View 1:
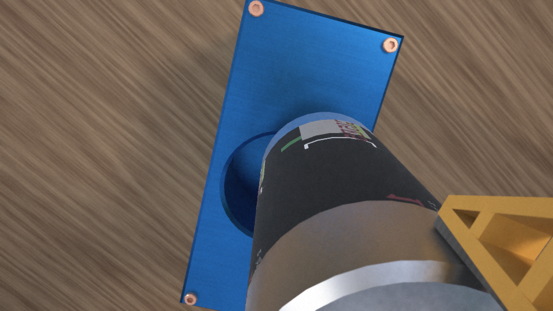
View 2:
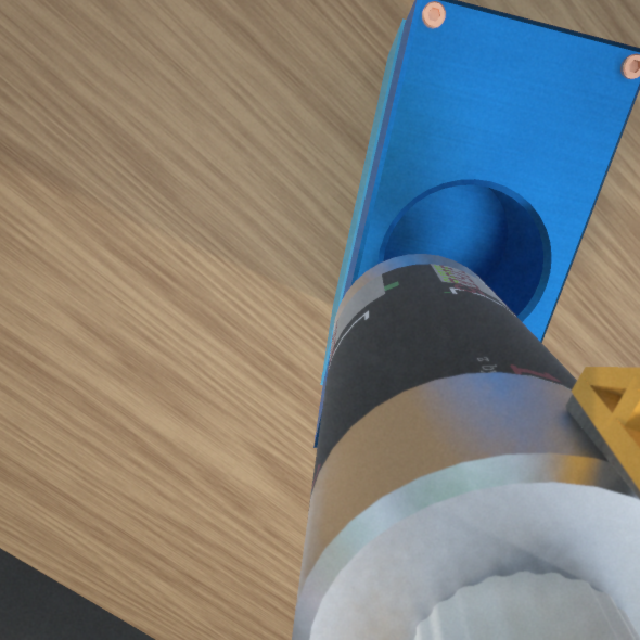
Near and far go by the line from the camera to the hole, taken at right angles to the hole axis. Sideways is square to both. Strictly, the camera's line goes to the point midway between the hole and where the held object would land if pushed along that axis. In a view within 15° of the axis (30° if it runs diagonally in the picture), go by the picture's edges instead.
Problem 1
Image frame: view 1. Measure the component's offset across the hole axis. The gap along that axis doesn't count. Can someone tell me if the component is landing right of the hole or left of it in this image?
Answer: It's landing right of it.

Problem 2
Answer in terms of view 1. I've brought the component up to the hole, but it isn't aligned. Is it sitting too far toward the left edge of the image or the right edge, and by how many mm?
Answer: The right edge, 20.6 mm

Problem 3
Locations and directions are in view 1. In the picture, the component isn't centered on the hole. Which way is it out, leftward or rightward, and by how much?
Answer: Rightward, 20.6 mm

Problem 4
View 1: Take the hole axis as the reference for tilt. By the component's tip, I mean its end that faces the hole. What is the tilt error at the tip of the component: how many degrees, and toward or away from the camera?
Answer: 2.8° toward the camera

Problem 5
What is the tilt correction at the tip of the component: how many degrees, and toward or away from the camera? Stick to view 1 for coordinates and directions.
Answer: 2.8° away from the camera

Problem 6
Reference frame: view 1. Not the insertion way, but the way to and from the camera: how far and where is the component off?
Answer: 11.4 mm too close to the camera
